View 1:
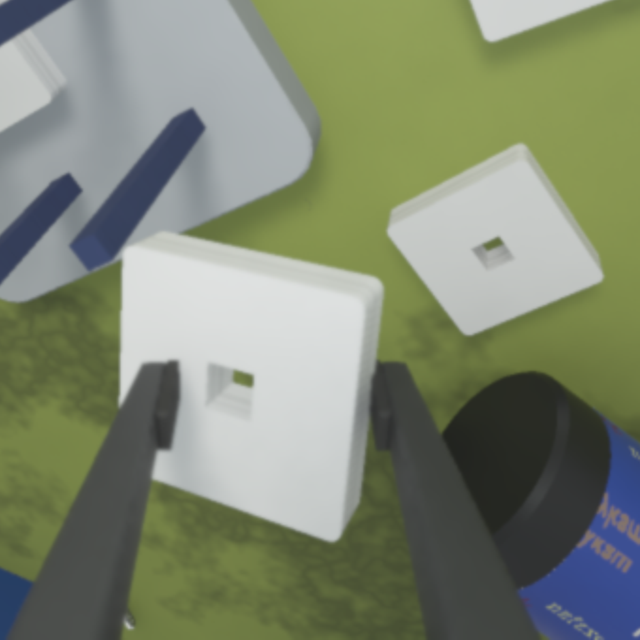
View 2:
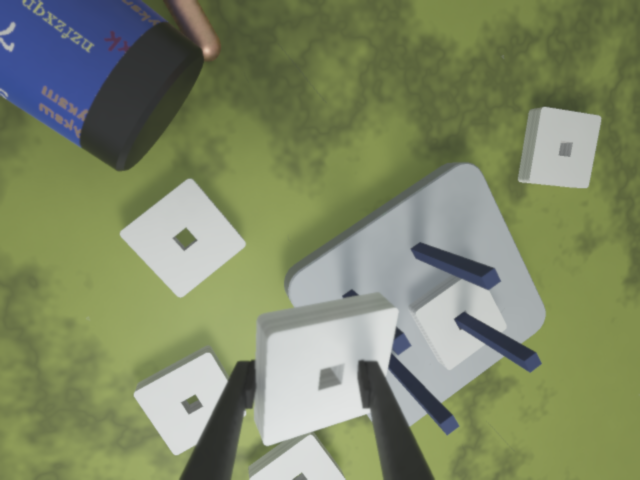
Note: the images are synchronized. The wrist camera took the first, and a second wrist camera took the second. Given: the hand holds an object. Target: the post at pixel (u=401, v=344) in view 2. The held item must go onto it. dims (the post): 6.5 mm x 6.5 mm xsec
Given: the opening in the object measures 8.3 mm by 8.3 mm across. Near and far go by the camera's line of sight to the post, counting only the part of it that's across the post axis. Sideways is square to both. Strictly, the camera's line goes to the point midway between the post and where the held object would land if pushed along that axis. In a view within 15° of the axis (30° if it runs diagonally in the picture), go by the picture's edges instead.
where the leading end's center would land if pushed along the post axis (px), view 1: [277, 306]
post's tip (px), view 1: [90, 253]
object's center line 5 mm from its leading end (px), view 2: [324, 366]
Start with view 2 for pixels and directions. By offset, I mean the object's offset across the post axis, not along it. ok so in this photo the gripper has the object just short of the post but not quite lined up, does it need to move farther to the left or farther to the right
farther to the right
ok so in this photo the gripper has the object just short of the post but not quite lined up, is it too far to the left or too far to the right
too far to the left
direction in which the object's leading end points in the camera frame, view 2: [-0.42, -0.41, 0.81]
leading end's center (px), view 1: [255, 367]
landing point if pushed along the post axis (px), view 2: [305, 336]
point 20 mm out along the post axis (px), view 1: [42, 317]
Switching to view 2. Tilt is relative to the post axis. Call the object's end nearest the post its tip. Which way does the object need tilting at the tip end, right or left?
Right
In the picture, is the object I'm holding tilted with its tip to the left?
Yes
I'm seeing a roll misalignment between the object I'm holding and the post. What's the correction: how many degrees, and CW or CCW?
31° CCW
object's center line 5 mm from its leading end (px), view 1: [242, 379]
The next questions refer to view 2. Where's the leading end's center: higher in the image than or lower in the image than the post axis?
higher
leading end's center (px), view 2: [317, 356]
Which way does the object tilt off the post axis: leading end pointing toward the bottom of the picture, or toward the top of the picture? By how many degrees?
up, 15°
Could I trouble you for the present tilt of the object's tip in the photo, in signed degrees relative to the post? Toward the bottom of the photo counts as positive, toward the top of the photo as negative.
-15°
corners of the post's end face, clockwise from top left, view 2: [390, 342], [404, 332], [411, 345], [398, 355]
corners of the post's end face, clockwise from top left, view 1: [68, 245], [93, 234], [113, 260], [88, 271]
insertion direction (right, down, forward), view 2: [-0.24, -0.17, 0.96]
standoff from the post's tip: 17.0 mm
